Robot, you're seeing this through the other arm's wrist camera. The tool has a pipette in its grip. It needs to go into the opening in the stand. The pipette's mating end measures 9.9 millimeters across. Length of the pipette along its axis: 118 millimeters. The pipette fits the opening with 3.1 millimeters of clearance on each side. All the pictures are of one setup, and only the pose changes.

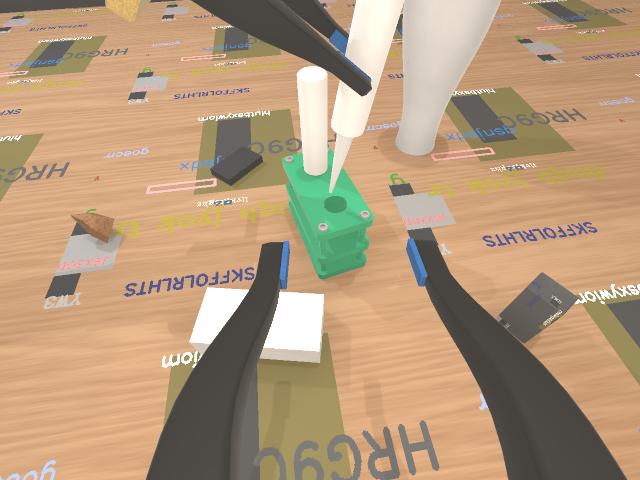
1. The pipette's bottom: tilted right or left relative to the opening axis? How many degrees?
Left, 10°
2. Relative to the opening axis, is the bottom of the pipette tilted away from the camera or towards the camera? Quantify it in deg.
Away, 2°
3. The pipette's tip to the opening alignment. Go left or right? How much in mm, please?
Right, 3.4 mm
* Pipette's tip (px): [330, 191]
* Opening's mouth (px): [335, 204]
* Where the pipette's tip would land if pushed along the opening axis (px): [330, 205]
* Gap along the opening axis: 12.3 mm

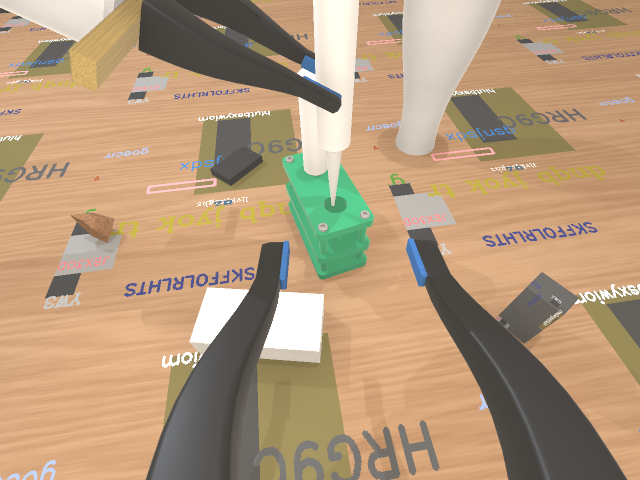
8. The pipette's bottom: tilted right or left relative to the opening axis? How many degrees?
0°
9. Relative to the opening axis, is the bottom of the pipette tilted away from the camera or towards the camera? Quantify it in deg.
0°
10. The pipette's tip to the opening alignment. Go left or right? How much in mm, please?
Right, 1.7 mm
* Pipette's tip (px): [332, 204]
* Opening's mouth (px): [335, 204]
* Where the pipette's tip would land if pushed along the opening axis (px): [332, 207]
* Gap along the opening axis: 2.9 mm

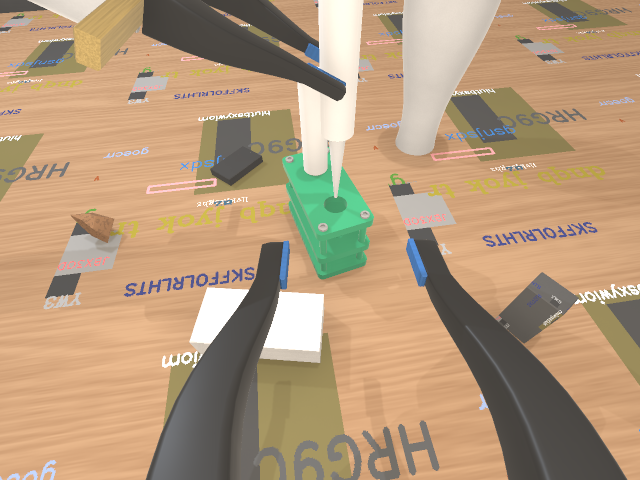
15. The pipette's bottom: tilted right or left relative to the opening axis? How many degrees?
0°
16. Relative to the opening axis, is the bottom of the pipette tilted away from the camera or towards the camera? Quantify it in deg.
0°
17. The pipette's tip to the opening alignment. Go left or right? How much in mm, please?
0.0 mm
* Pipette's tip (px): [335, 197]
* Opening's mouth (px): [335, 204]
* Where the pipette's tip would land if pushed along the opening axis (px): [335, 204]
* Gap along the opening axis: 6.8 mm

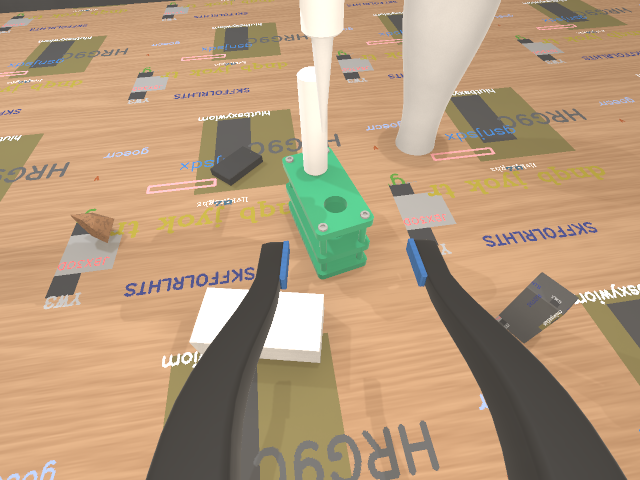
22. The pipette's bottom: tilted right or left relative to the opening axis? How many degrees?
0°
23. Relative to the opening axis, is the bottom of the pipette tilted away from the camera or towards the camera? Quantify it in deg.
0°
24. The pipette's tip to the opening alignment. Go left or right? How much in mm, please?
Right, 7.5 mm
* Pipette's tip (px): [323, 131]
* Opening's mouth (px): [335, 204]
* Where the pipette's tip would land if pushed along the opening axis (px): [324, 203]
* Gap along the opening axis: 56.0 mm

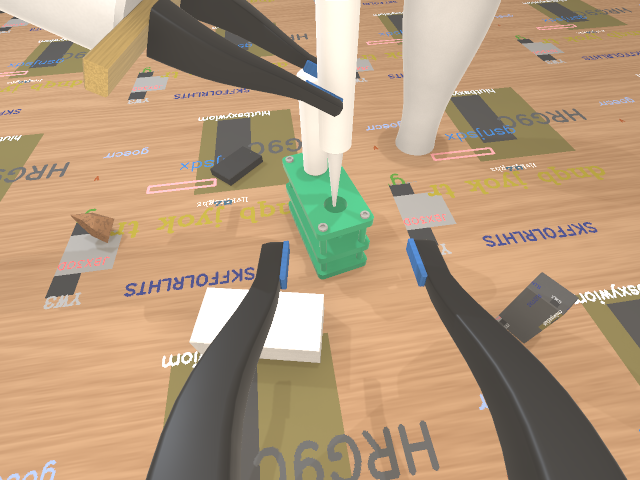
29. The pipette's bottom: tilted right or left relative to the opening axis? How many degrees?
0°
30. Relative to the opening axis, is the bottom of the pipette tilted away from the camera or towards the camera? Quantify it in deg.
0°
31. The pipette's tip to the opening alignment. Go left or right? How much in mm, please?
Right, 0.8 mm
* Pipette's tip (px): [334, 205]
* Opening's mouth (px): [335, 204]
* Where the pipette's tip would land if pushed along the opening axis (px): [334, 205]
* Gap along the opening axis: 0.2 mm
